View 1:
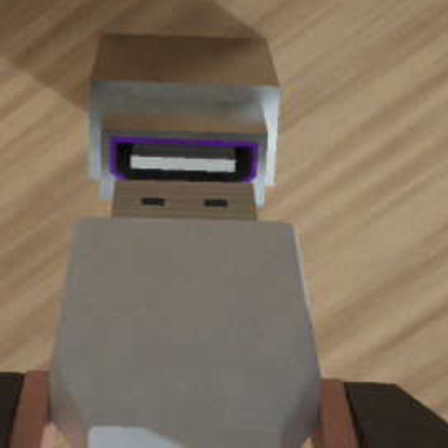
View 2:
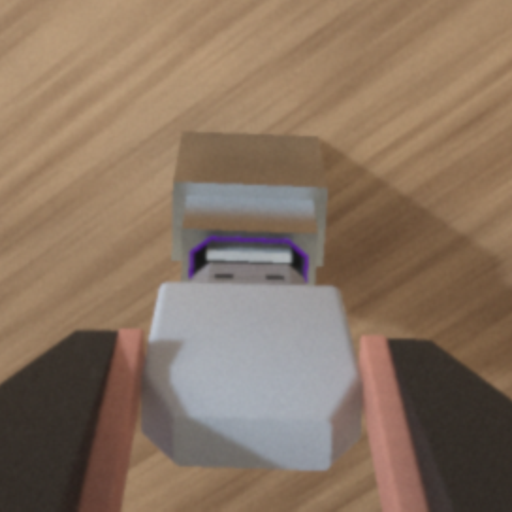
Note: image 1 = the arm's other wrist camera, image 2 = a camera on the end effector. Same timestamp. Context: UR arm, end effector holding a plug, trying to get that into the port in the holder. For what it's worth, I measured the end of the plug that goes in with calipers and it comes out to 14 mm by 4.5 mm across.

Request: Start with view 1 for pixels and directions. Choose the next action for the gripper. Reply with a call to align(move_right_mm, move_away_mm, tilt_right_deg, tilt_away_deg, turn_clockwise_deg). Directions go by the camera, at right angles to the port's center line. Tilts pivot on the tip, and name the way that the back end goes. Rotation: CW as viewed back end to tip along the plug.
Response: align(0.0, -0.8, 0, -7, 1)
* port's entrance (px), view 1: (183, 166)
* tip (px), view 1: (183, 199)
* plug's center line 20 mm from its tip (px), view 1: (183, 322)
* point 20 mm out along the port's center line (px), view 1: (184, 253)
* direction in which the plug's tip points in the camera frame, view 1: [0.03, -0.40, 0.91]
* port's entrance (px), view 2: (248, 259)
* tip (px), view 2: (248, 280)
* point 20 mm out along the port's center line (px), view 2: (249, 348)
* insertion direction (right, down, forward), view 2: [0.03, -0.29, 0.96]
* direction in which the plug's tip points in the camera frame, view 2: [0.02, -0.17, 0.99]
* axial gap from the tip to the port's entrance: 6.6 mm
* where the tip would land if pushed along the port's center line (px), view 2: (248, 254)
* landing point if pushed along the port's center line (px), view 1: (183, 173)
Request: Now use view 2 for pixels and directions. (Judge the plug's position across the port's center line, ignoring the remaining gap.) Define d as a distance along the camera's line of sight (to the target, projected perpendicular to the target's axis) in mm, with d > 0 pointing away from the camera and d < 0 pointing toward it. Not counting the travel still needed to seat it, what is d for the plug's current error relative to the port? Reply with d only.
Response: -0.8
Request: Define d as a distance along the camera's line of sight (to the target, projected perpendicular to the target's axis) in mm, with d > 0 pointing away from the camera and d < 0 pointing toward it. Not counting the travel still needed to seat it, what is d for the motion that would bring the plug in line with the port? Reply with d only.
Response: 0.8
